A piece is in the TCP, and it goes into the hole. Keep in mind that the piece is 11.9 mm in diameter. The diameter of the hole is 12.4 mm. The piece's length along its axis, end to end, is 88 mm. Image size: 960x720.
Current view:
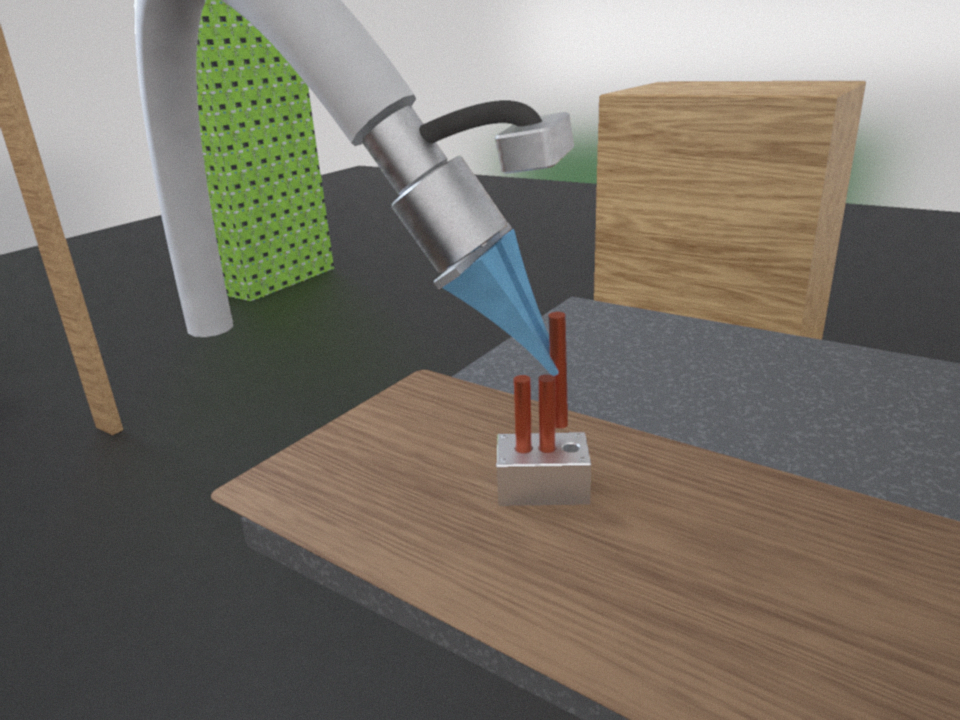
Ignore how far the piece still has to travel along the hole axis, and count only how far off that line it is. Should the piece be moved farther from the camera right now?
No
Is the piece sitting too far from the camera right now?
Yes
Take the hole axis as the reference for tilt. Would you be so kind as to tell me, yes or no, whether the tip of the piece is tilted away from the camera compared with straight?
Yes
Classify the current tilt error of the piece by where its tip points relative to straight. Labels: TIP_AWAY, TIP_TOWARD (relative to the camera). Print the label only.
TIP_AWAY
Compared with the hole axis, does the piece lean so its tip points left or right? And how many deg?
Right, 2 degrees
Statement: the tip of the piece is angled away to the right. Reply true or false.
true
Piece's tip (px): (560, 424)
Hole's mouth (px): (570, 447)
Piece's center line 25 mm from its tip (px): (559, 395)
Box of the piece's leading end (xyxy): [552, 420, 568, 428]
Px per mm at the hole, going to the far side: 0.7
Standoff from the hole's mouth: 9.4 mm
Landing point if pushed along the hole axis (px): (560, 435)
